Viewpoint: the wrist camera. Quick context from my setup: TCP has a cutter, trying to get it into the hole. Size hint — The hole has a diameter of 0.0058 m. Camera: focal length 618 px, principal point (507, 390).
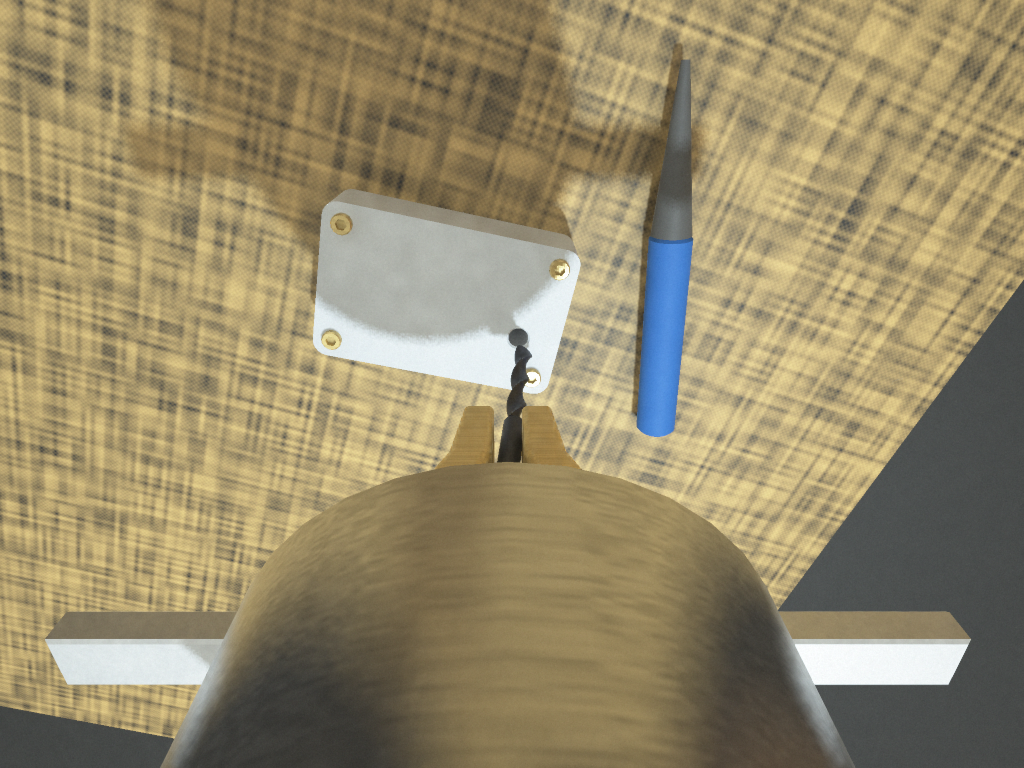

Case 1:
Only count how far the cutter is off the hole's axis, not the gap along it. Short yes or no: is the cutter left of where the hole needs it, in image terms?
No
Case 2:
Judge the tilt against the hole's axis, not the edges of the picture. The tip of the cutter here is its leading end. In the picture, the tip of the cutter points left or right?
right
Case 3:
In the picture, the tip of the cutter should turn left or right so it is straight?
left
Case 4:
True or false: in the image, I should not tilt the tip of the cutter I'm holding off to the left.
False
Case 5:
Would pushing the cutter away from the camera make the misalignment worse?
Yes
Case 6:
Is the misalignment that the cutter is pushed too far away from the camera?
Yes
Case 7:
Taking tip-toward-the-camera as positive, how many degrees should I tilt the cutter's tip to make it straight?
-4 degrees
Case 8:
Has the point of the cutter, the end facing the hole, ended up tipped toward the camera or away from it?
Toward the camera
